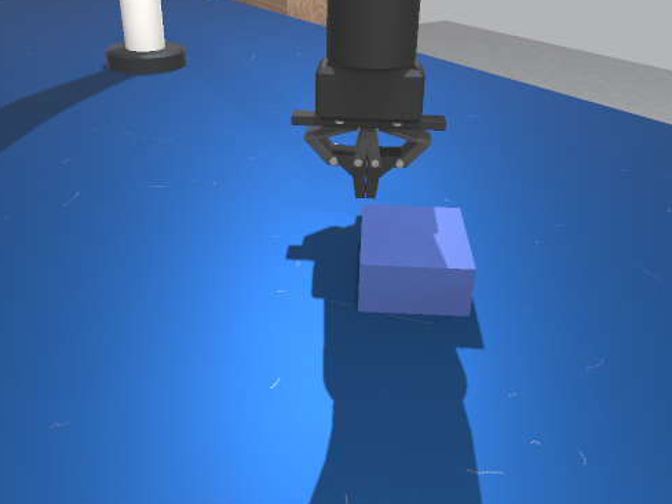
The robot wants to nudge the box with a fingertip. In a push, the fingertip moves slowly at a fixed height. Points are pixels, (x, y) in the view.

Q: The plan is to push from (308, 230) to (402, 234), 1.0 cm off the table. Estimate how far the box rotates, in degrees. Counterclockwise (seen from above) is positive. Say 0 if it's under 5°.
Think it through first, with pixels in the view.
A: In the view, it goes mostly right.
The center of mass is at (412, 256). Projected to the push's height, it's at (411, 261).
The push's line passes above the center of mass.
Pushing right, above the center of mass, turns it clockwise.
Answer: -35
